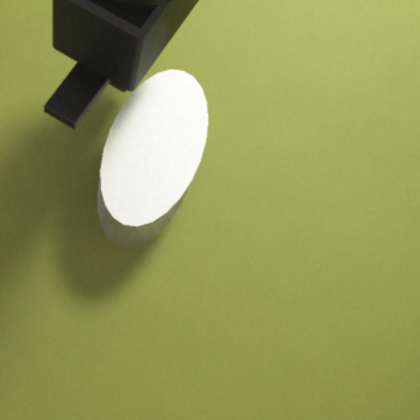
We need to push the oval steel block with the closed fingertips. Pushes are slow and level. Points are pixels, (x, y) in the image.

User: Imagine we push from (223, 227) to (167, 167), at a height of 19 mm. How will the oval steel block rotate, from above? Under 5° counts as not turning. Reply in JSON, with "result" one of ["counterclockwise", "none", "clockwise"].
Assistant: {"result": "none"}
